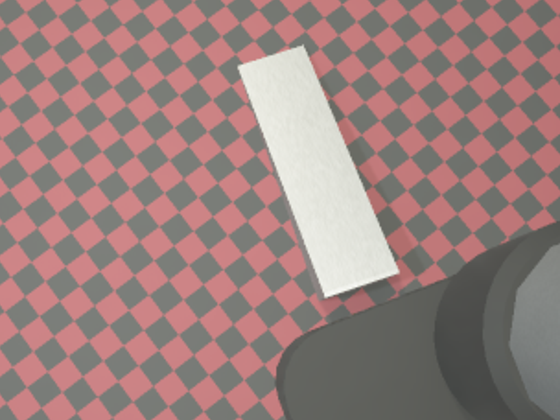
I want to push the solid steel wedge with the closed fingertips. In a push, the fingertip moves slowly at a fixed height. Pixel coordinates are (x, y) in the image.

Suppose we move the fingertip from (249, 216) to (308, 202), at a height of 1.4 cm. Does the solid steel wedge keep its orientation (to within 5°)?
Yes
